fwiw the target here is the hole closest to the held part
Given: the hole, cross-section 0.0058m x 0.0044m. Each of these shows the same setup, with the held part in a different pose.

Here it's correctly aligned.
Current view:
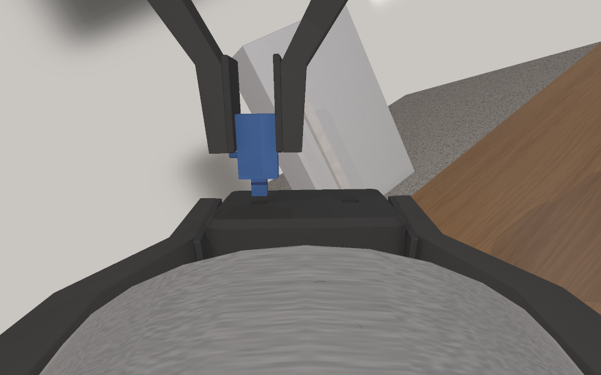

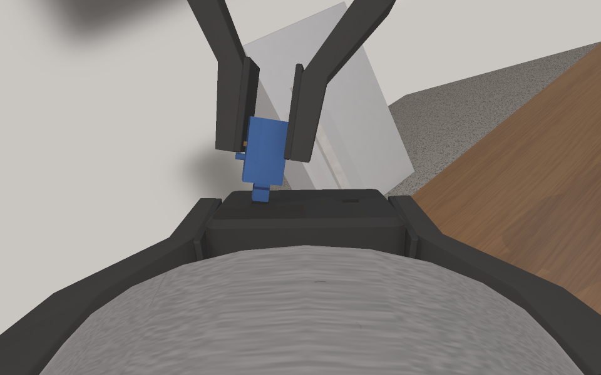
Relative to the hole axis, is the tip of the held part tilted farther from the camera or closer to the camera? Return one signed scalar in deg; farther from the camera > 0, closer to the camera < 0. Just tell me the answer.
-4

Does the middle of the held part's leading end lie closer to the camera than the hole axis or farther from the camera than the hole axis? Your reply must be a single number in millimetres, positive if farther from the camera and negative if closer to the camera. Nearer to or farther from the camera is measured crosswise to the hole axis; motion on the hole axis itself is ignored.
-1.9

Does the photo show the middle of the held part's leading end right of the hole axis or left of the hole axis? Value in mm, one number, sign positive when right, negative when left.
-0.3

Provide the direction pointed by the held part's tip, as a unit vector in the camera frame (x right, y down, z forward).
[-0.14, 0.98, 0.15]

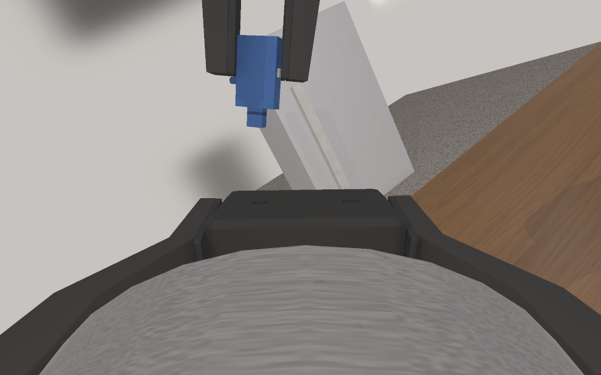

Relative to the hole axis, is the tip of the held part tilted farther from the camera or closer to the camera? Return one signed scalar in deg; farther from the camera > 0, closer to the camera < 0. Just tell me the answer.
1

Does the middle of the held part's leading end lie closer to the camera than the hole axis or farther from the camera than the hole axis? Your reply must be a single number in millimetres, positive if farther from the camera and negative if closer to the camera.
0.0

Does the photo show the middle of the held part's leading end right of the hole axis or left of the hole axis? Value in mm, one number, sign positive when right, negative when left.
-0.1

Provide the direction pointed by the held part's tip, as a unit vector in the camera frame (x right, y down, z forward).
[-0.08, 0.96, 0.25]

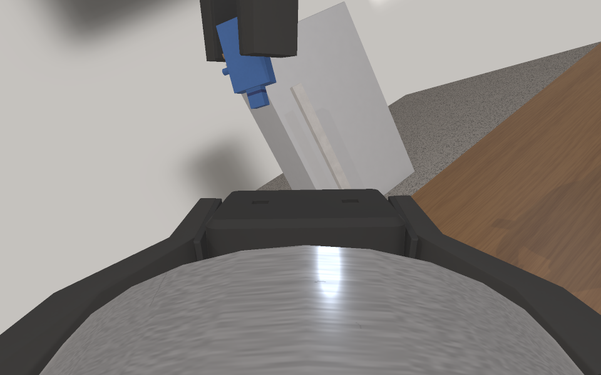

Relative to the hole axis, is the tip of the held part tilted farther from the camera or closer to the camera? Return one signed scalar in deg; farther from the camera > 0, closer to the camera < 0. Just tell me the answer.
-7

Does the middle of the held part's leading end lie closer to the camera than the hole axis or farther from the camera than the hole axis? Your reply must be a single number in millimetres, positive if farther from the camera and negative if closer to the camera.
0.7

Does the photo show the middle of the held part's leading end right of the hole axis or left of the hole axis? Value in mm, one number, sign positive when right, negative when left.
1.5

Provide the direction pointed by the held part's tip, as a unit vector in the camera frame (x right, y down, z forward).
[0.25, 0.96, 0.14]

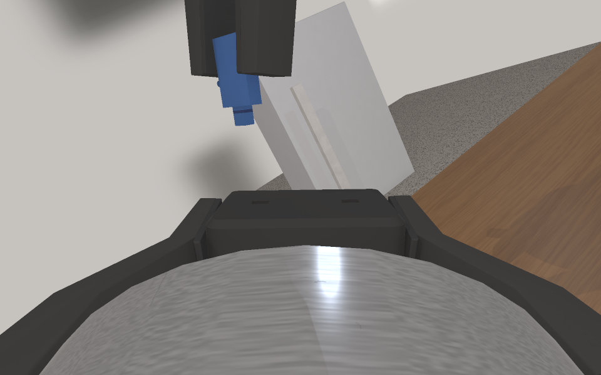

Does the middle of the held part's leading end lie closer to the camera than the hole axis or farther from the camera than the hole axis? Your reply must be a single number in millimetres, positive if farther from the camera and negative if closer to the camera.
1.3

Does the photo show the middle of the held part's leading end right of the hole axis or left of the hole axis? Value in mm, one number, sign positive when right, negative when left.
-4.0

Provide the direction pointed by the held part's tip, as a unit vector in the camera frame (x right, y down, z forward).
[0.10, 0.96, 0.25]
